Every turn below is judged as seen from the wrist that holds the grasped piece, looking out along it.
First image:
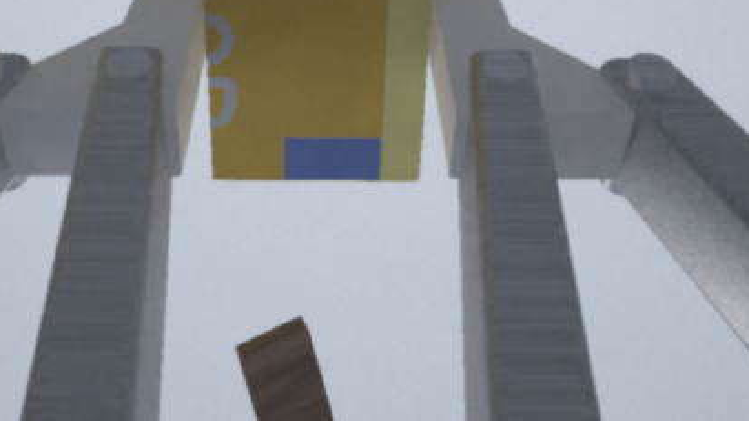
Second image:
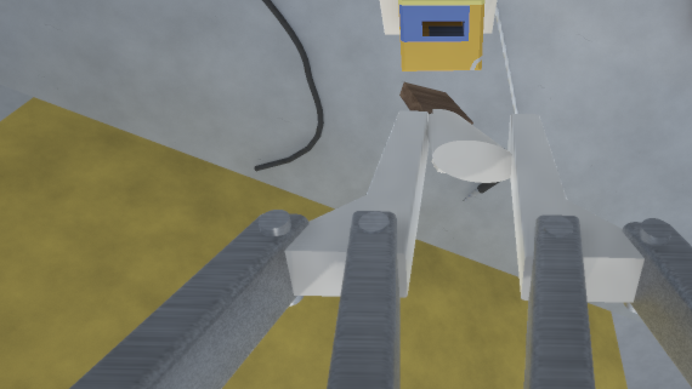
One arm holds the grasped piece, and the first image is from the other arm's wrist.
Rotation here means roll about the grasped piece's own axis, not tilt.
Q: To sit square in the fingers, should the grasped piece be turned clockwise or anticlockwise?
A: Anticlockwise
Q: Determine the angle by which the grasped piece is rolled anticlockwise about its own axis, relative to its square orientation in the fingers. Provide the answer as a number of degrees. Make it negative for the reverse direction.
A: -19
